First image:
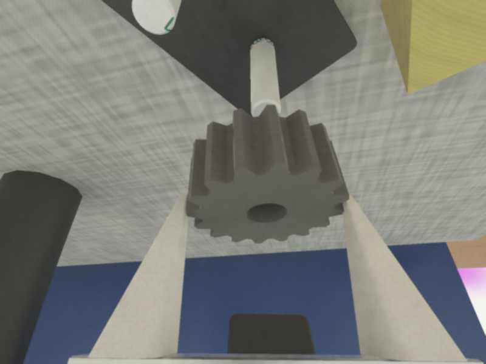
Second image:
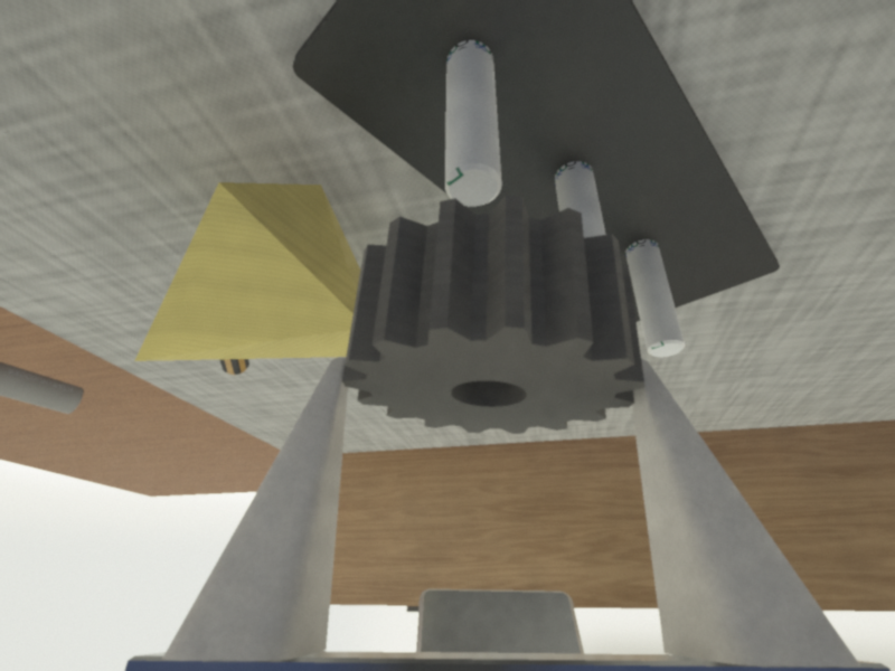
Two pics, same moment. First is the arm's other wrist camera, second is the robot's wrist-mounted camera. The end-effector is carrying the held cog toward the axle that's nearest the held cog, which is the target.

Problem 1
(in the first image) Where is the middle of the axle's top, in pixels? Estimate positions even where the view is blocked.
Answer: (265, 112)

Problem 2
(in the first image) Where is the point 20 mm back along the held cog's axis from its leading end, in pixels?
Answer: (265, 204)

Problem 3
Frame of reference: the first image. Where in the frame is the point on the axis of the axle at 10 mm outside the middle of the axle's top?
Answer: (266, 128)

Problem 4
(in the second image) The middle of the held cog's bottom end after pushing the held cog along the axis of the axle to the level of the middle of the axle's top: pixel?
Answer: (486, 191)

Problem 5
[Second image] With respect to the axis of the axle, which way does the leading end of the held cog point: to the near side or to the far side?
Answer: near side

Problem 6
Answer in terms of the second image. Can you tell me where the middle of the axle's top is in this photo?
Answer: (473, 188)

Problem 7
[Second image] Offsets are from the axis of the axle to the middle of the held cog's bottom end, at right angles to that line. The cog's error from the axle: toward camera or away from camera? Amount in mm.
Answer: Away from camera, 1.0 mm.

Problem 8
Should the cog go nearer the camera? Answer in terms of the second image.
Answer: Yes

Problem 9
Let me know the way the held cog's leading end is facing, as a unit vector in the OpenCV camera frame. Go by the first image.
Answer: [-0.04, -0.82, 0.57]

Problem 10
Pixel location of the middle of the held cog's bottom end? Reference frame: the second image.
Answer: (490, 287)

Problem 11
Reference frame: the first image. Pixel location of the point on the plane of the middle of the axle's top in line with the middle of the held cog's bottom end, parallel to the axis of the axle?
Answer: (259, 111)

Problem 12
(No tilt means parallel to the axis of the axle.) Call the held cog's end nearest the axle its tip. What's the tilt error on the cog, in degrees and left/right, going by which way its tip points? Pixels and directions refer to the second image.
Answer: 3.0° right

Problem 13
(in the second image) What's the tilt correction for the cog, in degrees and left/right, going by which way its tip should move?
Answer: 3.0° left

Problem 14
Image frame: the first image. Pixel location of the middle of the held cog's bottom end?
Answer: (261, 160)

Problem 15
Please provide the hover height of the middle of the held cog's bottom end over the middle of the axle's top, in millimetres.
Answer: 28.1 mm
